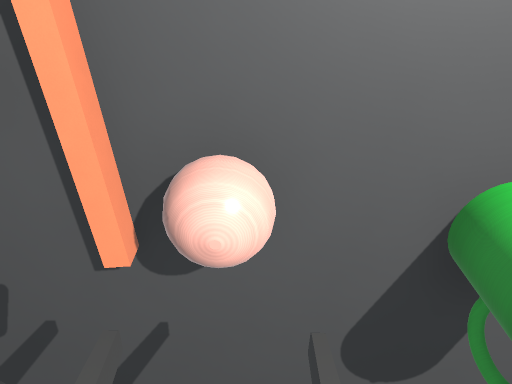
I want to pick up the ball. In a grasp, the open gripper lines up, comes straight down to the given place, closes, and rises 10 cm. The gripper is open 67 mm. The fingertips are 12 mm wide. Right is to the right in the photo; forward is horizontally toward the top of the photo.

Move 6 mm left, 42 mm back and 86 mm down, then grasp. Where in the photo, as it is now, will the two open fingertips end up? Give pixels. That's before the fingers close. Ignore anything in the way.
[165, 270] and [276, 272]

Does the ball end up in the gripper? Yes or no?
No

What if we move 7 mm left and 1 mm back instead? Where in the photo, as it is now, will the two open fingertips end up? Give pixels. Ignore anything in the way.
[103, 342] and [290, 344]

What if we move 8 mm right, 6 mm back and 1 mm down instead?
[146, 347] and [328, 349]
